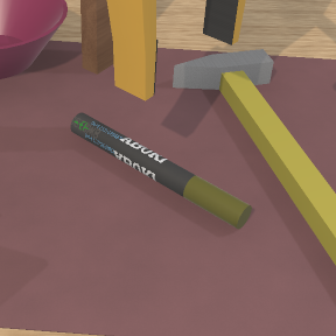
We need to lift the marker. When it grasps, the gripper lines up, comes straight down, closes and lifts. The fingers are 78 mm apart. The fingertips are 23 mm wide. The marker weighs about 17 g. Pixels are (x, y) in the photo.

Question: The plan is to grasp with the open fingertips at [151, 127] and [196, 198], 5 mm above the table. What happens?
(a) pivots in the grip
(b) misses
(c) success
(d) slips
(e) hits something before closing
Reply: e
